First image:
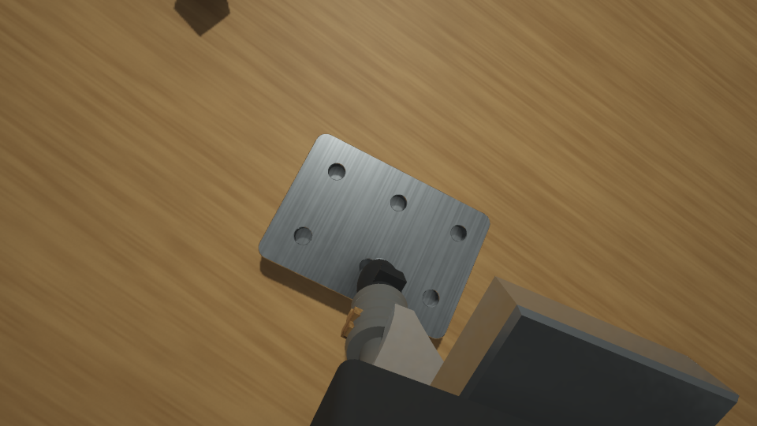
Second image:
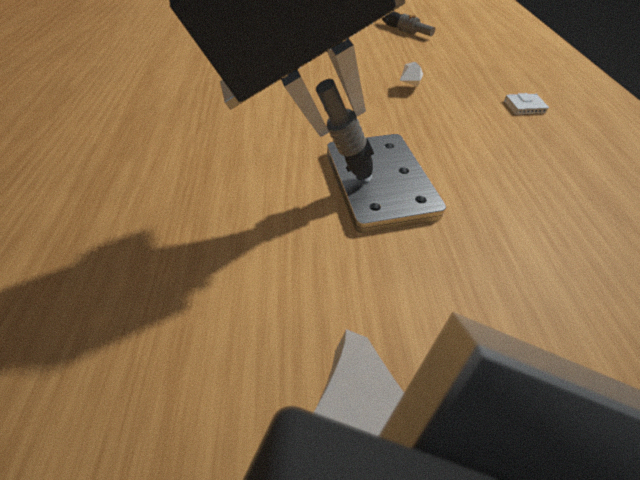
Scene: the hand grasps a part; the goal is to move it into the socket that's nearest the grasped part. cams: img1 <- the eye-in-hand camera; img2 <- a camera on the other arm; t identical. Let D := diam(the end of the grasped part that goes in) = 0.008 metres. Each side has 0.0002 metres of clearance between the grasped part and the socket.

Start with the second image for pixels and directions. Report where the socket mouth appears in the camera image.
(361, 176)

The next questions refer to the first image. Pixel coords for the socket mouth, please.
(367, 267)

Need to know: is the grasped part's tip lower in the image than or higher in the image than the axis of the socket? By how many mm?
Higher, 1.1 mm

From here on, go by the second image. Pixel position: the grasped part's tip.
(367, 177)

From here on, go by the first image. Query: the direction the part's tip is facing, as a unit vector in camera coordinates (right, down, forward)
[0.00, -0.27, 0.96]

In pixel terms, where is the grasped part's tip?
(379, 265)

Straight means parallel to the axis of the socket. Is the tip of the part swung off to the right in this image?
Yes.

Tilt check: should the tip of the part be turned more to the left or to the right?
left

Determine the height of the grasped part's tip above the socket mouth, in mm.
1.7 mm

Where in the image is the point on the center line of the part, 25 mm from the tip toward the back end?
(379, 291)

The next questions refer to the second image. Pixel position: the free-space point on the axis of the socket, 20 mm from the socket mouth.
(363, 156)

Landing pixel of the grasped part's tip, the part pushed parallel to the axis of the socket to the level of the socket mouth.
(366, 179)

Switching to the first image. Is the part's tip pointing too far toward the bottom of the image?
No

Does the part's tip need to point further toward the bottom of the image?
Yes

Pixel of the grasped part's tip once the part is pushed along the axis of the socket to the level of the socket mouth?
(378, 265)

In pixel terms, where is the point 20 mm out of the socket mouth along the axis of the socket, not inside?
(372, 269)

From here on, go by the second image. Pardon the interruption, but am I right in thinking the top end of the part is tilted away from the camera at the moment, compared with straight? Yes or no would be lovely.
No

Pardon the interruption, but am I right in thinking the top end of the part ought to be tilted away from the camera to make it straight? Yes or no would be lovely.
Yes

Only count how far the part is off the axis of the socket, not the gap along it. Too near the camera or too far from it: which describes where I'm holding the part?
Too near the camera.

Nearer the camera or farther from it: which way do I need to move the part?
Farther from it.
